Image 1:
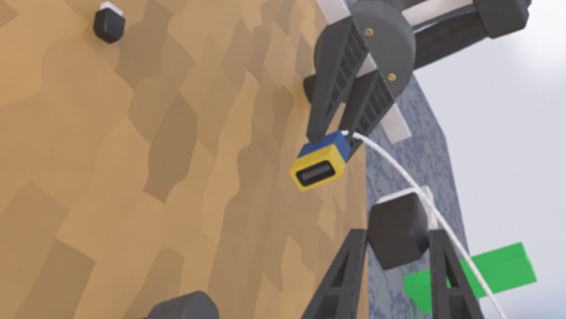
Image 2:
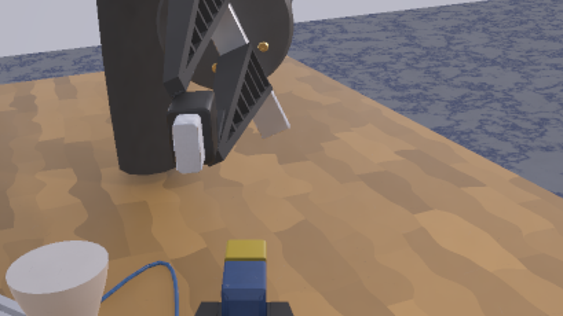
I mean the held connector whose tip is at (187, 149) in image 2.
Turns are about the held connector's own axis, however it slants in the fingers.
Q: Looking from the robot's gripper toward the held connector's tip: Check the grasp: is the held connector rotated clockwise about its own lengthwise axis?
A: no

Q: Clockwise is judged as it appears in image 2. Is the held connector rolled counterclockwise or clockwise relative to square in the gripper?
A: clockwise

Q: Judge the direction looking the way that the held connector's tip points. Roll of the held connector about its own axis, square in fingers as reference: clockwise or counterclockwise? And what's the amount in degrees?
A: counterclockwise, 21.4°

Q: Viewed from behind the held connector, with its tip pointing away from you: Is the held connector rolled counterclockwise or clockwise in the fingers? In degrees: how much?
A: counterclockwise, 21.4°
